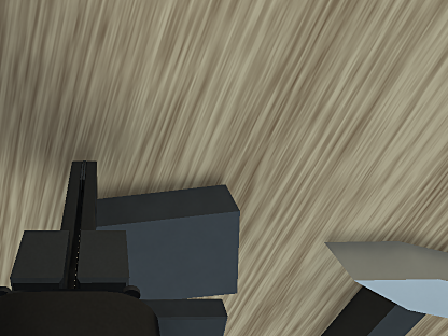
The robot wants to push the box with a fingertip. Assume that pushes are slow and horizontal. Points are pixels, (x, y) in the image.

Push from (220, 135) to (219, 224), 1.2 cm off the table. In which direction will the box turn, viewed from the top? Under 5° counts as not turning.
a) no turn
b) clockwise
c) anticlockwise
b

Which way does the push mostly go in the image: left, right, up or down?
down
